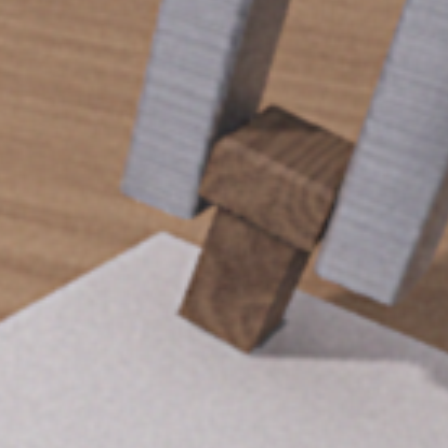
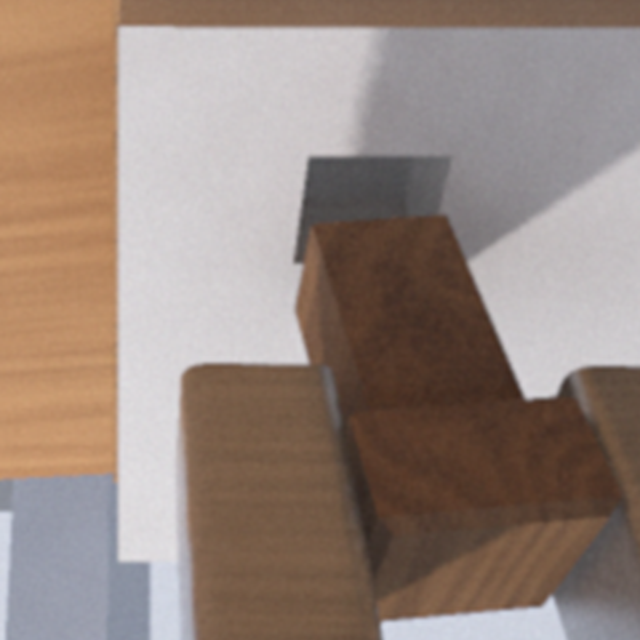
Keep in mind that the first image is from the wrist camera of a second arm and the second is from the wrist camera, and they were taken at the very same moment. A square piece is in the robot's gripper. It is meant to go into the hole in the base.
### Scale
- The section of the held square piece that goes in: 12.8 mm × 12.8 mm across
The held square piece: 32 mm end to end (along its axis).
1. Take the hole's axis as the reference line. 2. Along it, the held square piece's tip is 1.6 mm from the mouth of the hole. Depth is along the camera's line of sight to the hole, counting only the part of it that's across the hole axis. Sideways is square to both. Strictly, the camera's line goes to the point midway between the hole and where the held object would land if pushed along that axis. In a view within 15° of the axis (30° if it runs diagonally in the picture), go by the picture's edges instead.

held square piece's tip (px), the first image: [229, 318]
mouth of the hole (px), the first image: [237, 317]
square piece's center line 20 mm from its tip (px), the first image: [272, 214]
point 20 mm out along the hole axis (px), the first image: [274, 205]
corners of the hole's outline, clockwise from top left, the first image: [184, 313], [217, 289], [289, 321], [259, 348]
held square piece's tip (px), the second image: [366, 260]
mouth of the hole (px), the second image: [369, 212]
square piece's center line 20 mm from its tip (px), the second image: [427, 440]
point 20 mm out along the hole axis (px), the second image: [413, 367]
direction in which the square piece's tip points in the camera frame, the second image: [-0.09, -0.73, 0.68]
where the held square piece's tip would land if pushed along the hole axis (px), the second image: [363, 250]
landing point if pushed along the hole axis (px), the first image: [226, 327]
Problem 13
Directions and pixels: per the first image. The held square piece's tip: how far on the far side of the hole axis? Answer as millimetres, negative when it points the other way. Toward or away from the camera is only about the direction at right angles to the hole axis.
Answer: -4.7
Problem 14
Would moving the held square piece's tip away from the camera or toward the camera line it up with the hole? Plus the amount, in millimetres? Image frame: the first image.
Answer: 4.7 mm away
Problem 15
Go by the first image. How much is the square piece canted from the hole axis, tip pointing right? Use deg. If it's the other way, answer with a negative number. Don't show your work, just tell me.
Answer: -4
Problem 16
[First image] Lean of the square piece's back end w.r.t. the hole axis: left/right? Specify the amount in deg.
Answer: 4 degrees right
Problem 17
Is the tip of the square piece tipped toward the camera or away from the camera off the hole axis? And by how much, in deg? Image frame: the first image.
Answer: 9 degrees away
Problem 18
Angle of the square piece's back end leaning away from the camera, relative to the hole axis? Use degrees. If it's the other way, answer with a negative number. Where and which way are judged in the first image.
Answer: -9
